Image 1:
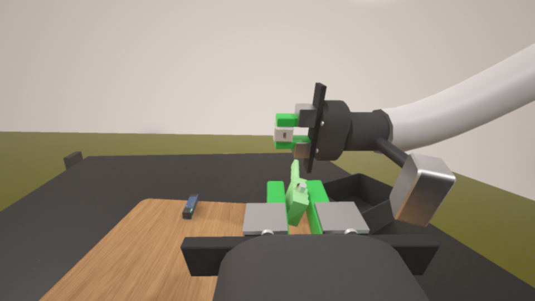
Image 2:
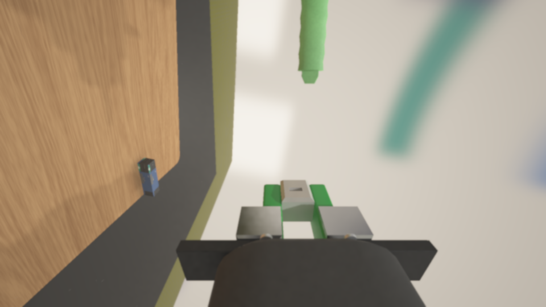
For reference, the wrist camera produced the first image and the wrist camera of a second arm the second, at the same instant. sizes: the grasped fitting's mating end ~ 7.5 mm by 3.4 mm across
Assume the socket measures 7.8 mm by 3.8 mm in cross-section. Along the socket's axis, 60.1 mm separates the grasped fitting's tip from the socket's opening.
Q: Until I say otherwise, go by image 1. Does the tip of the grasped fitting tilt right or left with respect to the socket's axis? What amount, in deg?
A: 7 deg right
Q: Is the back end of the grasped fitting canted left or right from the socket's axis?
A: left
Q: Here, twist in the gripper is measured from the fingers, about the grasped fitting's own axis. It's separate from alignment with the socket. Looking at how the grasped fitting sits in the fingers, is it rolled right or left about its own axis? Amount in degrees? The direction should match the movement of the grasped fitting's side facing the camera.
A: Hard to tell from this view: probably between 7 deg right and 35 deg right. I'd look again from closer, or from another side.
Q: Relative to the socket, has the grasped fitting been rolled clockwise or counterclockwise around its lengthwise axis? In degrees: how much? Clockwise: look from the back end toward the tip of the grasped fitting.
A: Can't tell exactly from this view: probably between 33 deg clockwise and 5 deg clockwise. A closer look or another angle would help.
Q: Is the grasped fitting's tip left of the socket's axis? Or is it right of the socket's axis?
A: right
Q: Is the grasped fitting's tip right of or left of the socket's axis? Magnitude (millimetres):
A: 3.9 mm right
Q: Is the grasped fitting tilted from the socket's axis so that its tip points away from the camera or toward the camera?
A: away
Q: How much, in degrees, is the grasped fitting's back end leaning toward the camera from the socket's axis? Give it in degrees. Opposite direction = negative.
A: +3
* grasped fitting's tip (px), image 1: (294, 161)
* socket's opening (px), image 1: (284, 135)
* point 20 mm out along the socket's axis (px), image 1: (286, 143)
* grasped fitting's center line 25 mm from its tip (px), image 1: (295, 179)
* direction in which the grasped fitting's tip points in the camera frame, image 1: [0.13, -0.47, 0.87]
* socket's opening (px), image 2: (295, 189)
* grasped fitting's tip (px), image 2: (309, 83)
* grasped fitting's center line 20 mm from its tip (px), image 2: (312, 34)
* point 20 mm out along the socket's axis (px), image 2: (297, 159)
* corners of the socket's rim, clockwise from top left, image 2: (288, 187), (301, 187), (302, 191), (289, 191)
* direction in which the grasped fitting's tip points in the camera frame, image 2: [-0.01, 0.96, 0.28]
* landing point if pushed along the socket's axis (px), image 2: (301, 192)
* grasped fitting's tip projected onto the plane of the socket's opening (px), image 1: (287, 133)
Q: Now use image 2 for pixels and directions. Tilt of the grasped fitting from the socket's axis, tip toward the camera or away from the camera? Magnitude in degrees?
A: 8 deg toward
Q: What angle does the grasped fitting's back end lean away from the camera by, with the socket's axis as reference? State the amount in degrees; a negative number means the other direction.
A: +8
